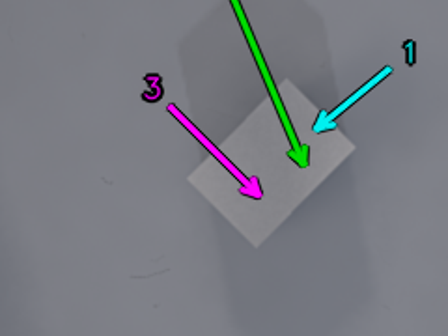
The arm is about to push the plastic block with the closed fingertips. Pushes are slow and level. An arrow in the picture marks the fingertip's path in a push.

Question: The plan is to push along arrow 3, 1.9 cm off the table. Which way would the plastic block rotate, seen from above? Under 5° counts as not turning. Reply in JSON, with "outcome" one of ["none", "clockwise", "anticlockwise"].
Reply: {"outcome": "anticlockwise"}
